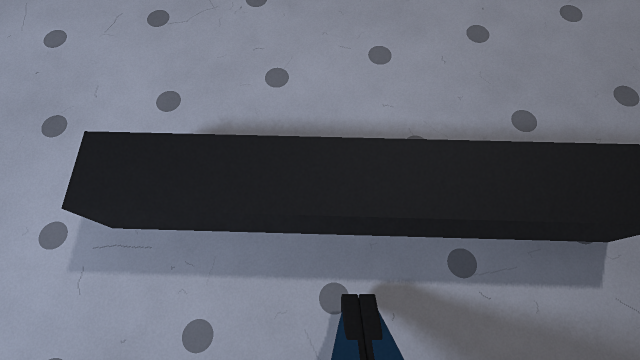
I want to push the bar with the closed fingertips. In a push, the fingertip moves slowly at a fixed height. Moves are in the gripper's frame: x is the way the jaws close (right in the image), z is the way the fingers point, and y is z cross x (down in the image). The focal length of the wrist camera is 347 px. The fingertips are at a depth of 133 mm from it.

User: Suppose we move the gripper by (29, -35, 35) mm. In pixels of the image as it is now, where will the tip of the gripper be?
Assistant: (421, 179)

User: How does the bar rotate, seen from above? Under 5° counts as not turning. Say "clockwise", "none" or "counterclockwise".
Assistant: counterclockwise
